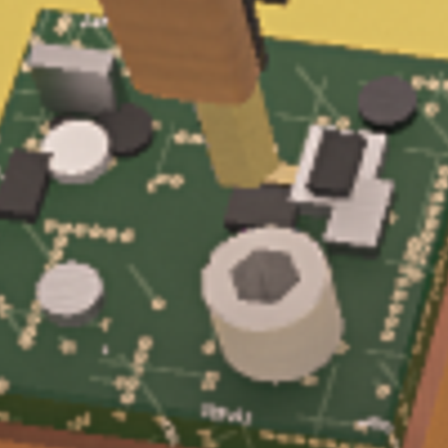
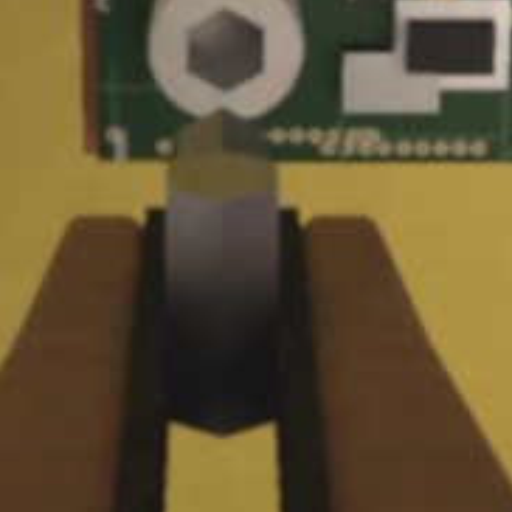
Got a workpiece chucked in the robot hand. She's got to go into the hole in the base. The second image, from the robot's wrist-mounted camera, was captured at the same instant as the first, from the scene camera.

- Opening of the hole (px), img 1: (264, 276)
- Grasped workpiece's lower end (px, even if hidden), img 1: (245, 164)
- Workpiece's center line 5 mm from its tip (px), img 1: (237, 133)
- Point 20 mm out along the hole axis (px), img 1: (231, 162)
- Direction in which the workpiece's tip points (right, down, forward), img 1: [0.04, 0.45, 0.89]
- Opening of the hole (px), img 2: (225, 50)
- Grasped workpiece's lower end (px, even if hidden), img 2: (222, 149)
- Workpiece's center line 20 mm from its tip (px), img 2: (222, 259)
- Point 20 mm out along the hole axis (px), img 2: (222, 131)
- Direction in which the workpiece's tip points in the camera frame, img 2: [0.00, -0.25, 0.97]
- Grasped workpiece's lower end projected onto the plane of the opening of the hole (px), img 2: (225, 67)
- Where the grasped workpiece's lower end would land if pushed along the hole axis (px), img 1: (278, 278)

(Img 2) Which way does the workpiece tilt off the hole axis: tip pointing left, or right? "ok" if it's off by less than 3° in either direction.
ok
